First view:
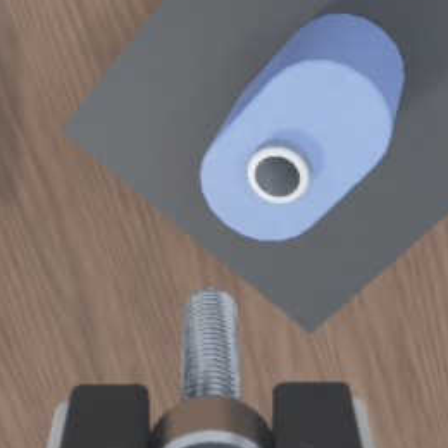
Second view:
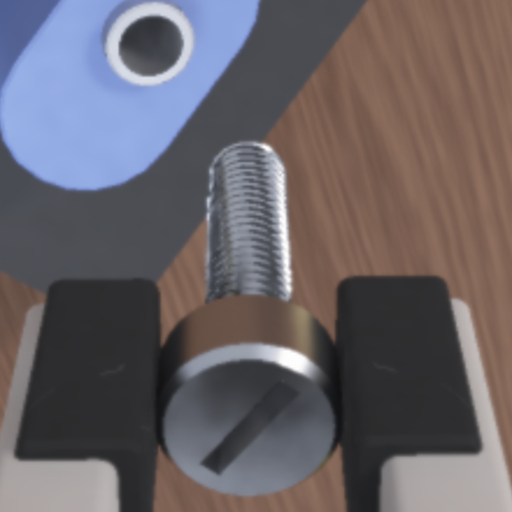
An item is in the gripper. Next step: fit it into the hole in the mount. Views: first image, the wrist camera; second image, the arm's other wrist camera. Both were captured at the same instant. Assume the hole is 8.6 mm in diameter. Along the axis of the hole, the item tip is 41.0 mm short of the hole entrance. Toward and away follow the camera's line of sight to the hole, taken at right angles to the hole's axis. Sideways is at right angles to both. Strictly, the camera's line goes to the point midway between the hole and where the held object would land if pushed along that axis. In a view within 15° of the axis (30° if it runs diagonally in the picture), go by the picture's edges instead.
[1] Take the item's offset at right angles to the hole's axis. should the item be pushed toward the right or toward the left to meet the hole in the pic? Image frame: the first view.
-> toward the right

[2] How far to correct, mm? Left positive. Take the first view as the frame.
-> -1 mm

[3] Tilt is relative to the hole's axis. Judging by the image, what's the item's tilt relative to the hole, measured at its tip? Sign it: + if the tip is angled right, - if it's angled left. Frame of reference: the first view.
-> -13°

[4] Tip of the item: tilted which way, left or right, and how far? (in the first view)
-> 13° to the left

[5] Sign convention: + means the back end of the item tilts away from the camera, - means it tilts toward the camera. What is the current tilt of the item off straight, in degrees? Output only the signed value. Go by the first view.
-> -9

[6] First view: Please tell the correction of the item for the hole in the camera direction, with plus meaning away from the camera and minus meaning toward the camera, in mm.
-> -2 mm

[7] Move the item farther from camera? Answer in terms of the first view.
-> No

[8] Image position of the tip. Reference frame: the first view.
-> [210, 309]

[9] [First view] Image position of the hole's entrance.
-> [277, 176]

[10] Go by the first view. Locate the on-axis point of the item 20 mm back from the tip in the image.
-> [210, 390]

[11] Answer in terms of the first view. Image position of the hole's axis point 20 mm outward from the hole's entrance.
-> [253, 231]

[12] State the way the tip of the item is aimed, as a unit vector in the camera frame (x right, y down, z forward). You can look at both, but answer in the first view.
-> [-0.02, -0.37, 0.93]

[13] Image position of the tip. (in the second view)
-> [247, 171]

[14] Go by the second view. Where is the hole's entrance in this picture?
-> [151, 46]

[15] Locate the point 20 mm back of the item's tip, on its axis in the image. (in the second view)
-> [248, 286]

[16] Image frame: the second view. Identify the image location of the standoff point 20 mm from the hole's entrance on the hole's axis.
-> [185, 107]

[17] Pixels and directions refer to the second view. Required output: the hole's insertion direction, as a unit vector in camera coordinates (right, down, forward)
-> [-0.28, -0.29, 0.92]

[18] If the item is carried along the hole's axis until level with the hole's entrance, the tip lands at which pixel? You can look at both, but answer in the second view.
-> [165, 32]

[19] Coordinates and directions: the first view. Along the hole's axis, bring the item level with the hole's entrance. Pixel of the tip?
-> [266, 183]

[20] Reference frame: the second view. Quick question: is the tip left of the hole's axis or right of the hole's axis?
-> right

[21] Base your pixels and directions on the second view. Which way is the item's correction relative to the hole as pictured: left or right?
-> Left
